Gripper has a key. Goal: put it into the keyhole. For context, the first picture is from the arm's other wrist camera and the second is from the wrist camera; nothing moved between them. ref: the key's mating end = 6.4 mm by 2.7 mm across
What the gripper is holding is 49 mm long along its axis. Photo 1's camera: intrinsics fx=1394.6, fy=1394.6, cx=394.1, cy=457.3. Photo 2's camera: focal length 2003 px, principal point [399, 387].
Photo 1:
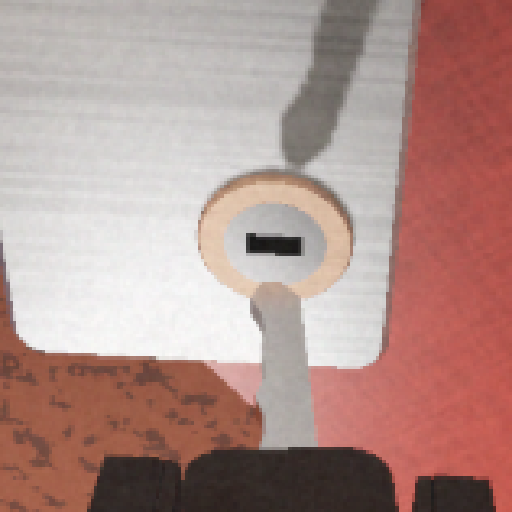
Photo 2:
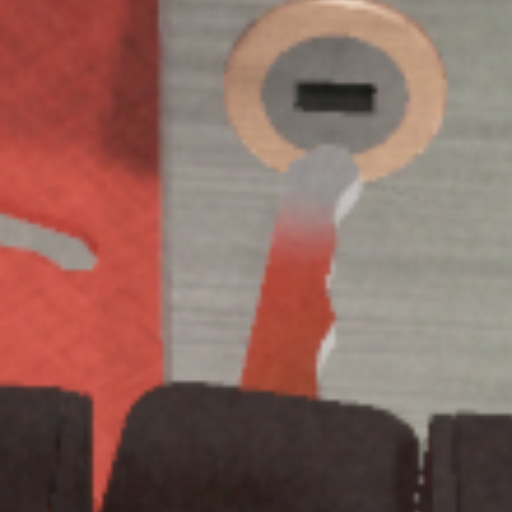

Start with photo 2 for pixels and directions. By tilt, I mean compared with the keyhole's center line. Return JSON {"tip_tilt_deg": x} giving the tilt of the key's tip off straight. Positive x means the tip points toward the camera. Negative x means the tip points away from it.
{"tip_tilt_deg": 2.8}

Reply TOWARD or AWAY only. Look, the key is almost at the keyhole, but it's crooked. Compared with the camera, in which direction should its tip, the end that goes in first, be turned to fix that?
AWAY

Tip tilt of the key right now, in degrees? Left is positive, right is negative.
-6.4°

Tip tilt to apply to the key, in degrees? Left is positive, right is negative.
+6.4°

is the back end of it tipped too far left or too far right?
left
